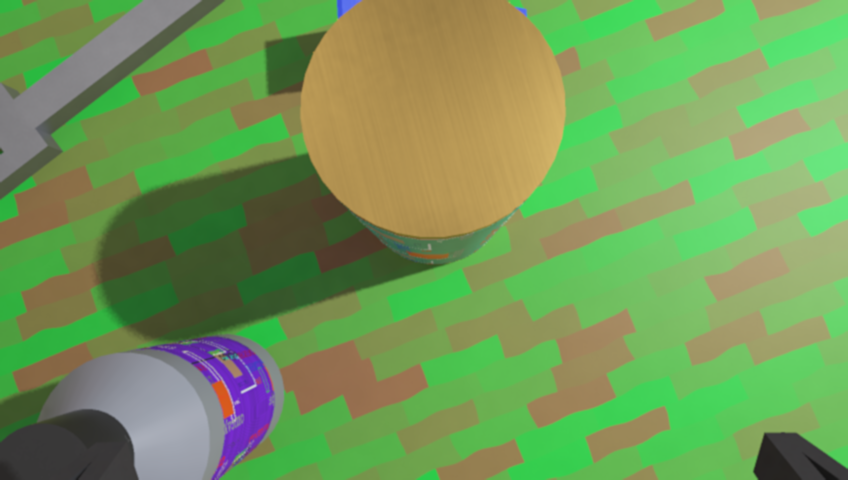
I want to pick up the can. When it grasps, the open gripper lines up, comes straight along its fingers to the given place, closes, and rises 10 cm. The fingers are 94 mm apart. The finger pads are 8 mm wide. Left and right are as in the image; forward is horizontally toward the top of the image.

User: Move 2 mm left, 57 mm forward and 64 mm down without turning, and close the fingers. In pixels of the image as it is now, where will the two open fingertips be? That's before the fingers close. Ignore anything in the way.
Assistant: (264, 180) and (604, 172)

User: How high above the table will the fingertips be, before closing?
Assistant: 105 mm

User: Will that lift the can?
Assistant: Yes
